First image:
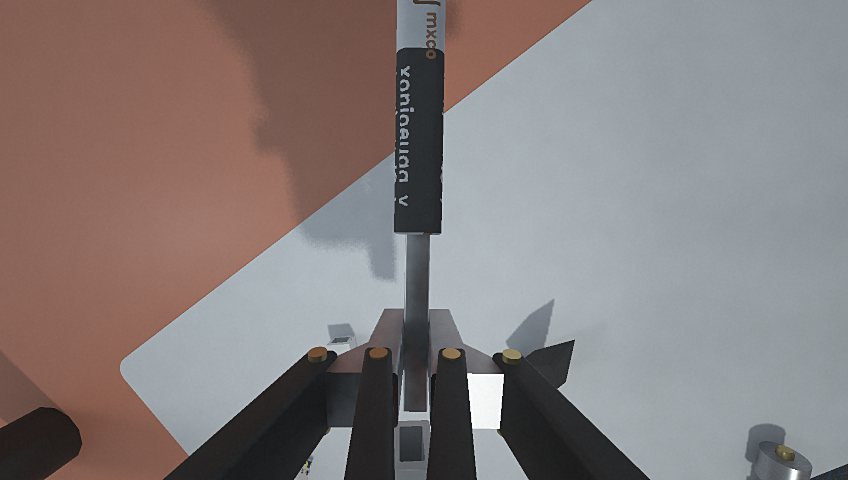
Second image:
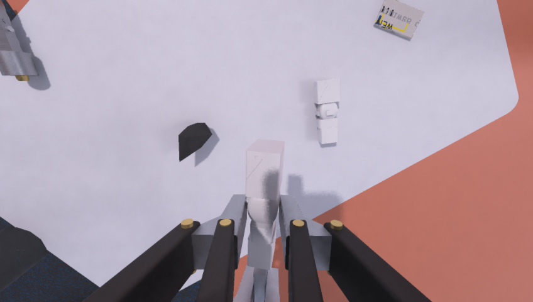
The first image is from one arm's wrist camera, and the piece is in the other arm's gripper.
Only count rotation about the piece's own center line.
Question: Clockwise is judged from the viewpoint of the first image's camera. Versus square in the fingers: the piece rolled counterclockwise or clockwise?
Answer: counterclockwise
